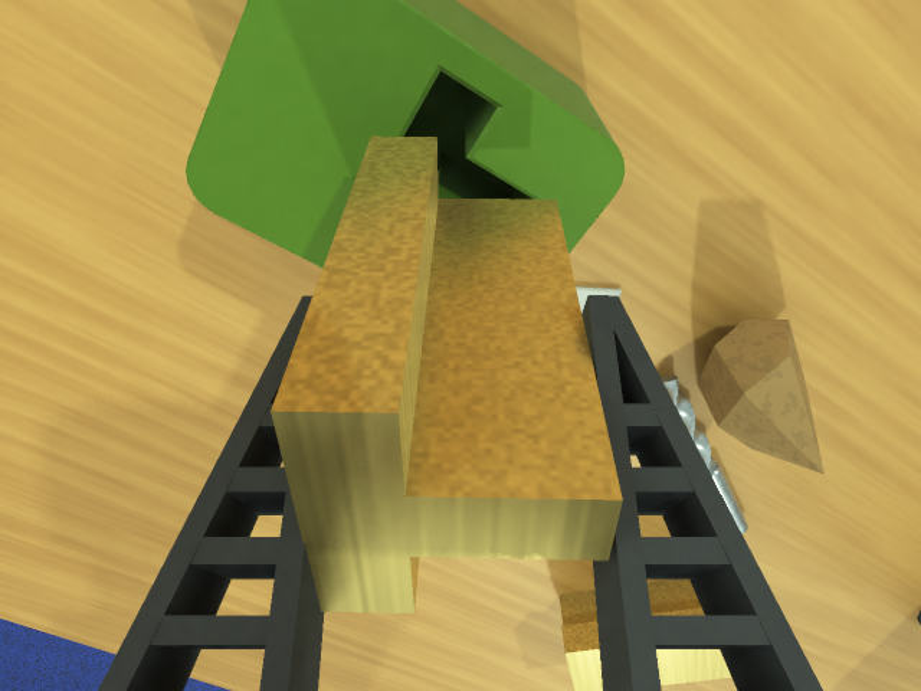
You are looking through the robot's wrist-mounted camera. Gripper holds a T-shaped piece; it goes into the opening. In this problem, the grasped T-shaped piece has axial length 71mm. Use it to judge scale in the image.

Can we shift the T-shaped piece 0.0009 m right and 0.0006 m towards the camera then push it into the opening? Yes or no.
No. Swing the T-shaped piece's back end 3 deg towards the camera, pivoting on its tip. Twist it 32 deg clockwise, as seen from its back end. Then make that move, and guide it straight in.
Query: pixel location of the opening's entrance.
x=470, y=194
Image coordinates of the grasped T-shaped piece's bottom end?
x=466, y=223
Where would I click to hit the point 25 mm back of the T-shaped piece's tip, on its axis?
x=463, y=294
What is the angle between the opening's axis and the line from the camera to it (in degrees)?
22 deg
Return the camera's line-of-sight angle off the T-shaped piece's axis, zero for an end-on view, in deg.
27 deg
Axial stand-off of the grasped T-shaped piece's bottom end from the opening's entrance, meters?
0.0134 m
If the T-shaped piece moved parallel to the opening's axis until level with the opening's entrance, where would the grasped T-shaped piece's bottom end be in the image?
x=465, y=196
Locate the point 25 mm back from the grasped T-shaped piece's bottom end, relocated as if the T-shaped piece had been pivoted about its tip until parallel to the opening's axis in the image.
x=467, y=288
